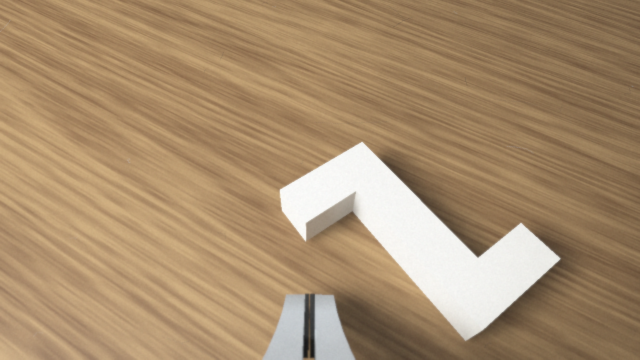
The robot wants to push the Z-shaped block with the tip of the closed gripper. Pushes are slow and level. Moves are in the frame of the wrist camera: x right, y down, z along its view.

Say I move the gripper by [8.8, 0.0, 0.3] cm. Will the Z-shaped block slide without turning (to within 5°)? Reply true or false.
false

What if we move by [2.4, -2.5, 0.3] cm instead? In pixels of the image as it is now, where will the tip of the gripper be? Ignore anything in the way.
[375, 230]

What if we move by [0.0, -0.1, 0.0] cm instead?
[309, 300]
